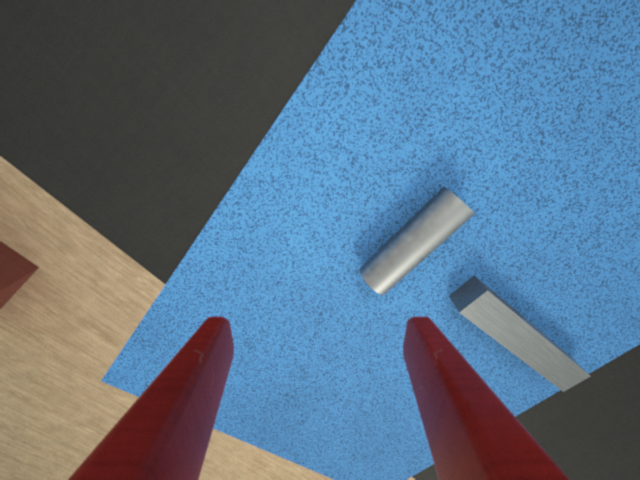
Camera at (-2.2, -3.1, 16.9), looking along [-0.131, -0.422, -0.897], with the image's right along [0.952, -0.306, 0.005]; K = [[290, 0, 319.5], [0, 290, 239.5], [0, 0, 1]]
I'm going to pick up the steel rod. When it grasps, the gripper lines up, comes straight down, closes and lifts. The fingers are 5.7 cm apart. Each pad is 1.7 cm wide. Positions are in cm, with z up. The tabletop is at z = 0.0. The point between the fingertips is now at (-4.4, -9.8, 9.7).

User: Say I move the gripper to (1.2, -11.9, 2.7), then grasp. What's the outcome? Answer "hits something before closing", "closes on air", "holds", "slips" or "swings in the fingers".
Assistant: closes on air
